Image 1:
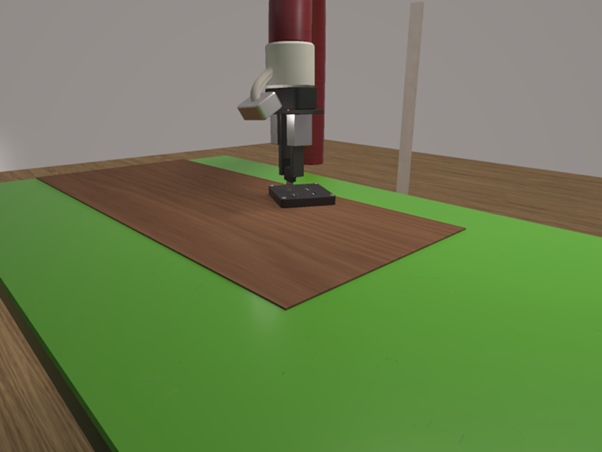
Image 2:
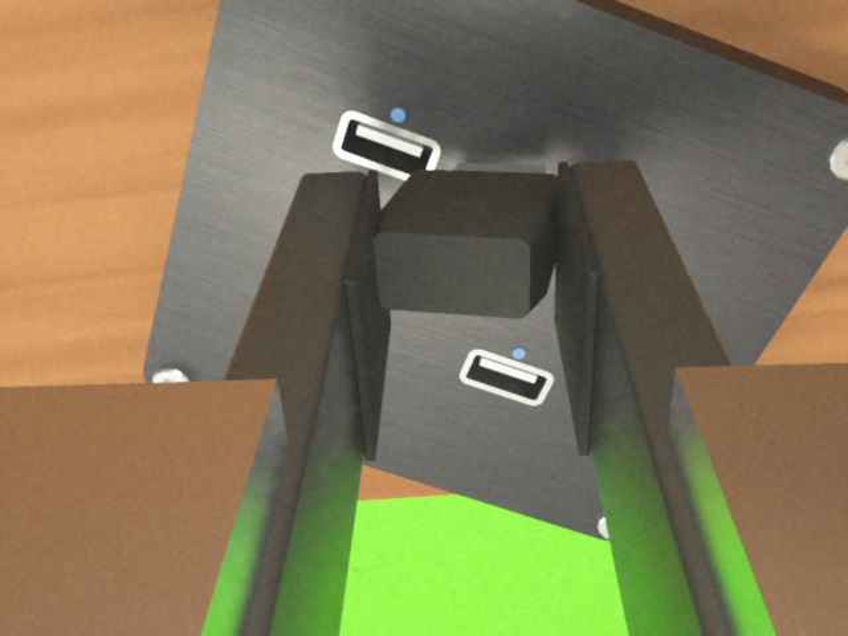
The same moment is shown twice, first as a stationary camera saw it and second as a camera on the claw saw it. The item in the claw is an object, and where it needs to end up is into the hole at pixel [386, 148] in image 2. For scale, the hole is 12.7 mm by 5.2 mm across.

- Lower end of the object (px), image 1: [289, 187]
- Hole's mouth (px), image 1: [294, 194]
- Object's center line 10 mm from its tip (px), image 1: [289, 181]
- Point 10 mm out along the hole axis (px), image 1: [294, 187]
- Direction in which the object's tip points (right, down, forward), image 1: [-0.05, 0.89, 0.45]
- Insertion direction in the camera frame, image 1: [-0.01, 0.96, 0.29]
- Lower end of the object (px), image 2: [501, 179]
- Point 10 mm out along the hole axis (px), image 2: [377, 175]
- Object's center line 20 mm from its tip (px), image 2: [473, 233]
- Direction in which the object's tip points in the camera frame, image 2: [0.23, -0.45, 0.86]
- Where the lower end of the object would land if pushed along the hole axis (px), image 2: [501, 161]
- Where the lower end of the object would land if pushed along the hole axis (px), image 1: [289, 192]
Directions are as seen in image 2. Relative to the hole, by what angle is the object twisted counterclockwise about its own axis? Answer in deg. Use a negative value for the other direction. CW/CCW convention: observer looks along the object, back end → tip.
22
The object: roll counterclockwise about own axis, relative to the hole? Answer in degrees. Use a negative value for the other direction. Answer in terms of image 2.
22
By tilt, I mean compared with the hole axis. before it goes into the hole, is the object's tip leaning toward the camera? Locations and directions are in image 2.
no
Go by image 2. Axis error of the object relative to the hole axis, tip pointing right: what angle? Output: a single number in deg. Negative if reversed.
10
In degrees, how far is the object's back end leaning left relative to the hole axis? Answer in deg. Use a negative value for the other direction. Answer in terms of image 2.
10
